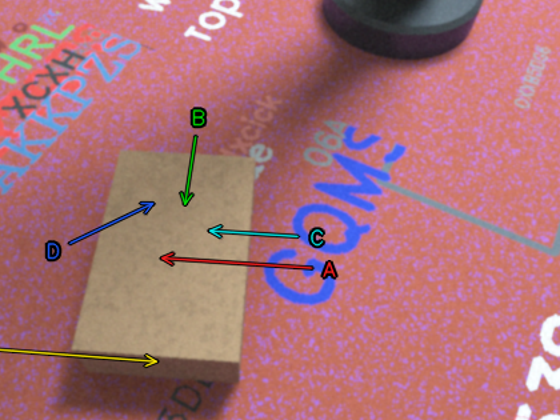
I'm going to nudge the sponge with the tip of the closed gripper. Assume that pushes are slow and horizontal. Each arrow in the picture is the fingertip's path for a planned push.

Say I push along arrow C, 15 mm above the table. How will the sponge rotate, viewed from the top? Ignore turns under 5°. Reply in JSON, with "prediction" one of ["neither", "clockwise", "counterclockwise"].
{"prediction": "counterclockwise"}
